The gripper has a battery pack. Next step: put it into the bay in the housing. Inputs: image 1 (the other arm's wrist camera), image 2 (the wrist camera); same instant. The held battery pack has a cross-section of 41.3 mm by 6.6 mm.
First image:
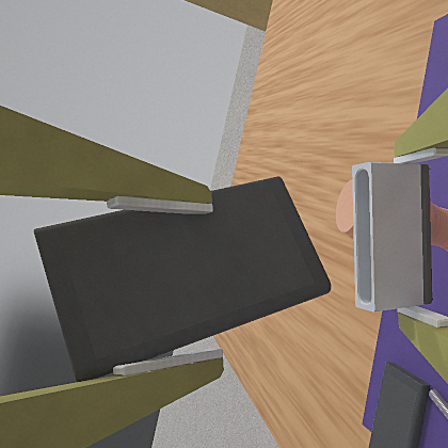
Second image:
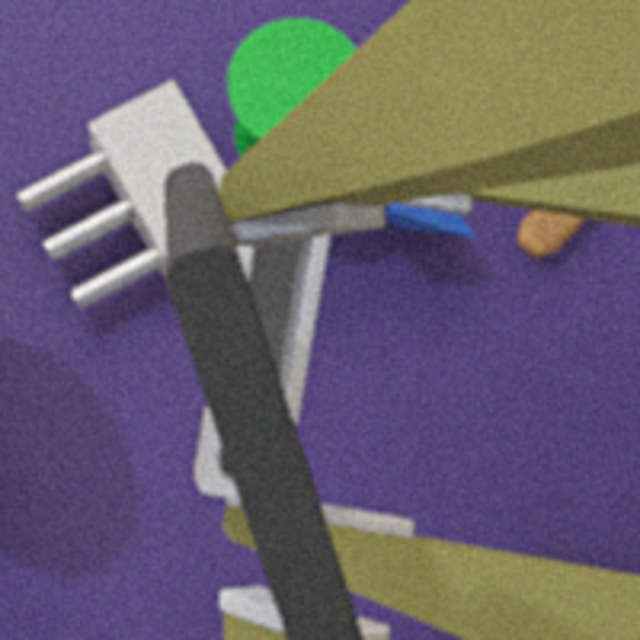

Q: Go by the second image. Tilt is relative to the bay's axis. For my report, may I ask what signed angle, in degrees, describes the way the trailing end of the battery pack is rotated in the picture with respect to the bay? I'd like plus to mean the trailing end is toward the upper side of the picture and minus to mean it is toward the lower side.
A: -12°
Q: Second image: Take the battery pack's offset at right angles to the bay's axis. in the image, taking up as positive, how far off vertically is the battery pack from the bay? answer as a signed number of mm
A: +2.9 mm
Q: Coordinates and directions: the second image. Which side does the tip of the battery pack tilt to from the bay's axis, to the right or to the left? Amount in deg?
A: Right, 1 degree
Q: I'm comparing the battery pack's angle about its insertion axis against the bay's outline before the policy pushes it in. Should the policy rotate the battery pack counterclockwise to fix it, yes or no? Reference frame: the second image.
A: No.
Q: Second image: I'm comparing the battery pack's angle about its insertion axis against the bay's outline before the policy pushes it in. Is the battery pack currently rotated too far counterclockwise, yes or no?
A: Yes.
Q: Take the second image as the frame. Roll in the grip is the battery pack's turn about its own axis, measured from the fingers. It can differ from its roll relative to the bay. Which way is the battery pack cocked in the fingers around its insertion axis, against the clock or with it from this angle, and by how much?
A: Against the clock, 18°
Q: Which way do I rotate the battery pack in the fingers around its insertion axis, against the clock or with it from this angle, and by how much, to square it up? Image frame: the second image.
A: With the clock, 18°
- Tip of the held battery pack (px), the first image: [302, 232]
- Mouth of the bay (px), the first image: [363, 236]
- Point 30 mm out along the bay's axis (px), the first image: [273, 241]
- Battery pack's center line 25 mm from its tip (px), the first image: [225, 255]
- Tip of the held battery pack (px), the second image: [232, 314]
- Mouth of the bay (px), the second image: [268, 337]
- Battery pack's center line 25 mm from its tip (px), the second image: [242, 357]
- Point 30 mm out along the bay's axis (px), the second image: [290, 336]
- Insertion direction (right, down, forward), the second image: [0.02, -0.02, 1.00]
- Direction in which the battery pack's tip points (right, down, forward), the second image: [0.04, -0.24, 0.97]
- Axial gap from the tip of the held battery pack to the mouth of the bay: 17.8 mm
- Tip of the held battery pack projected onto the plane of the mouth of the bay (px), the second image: [223, 316]
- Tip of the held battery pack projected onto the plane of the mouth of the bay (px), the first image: [352, 230]
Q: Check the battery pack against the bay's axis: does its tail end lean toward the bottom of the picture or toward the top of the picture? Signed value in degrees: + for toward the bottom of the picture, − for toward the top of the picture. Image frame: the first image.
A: 12
